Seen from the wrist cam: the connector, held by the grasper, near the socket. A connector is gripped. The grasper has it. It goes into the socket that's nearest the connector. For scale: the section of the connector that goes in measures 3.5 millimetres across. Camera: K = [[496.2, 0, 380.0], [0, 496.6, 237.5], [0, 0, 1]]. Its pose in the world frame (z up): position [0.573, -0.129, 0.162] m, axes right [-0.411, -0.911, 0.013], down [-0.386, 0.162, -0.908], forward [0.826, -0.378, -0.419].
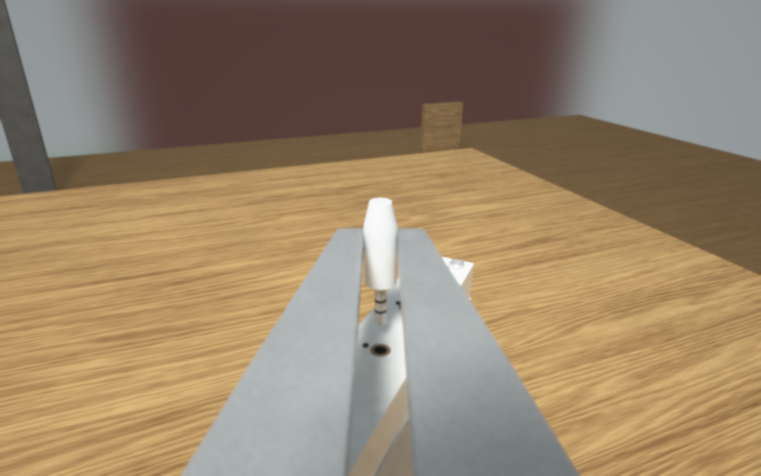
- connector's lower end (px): (380,323)
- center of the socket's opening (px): (380,350)
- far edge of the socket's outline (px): (380,345)
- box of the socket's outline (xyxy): [373, 345, 387, 354]
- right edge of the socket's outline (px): (387,350)
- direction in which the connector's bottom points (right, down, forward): [0.00, 0.92, 0.40]
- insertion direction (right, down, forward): [-0.01, 0.91, 0.42]
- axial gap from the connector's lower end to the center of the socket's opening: 6.9 mm
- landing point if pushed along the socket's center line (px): (380,341)

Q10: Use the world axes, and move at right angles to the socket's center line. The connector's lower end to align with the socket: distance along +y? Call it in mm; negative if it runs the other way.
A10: 1.6

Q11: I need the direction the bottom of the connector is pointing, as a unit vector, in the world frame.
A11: [-0.02, 0.00, -1.00]

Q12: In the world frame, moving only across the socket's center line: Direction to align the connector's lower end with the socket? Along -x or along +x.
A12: -x

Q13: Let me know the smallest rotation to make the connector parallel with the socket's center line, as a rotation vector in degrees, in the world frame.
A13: [0, -1, 0]

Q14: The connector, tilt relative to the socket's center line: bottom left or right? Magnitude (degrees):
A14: 1° right

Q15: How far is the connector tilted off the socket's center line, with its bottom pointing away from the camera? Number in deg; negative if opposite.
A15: -1

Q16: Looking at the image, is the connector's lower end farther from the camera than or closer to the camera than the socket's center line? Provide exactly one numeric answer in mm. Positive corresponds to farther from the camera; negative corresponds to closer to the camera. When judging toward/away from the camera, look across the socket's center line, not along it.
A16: 4.0

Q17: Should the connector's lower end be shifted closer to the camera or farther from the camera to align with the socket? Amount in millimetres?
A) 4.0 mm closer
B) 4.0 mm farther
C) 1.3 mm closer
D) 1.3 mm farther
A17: A
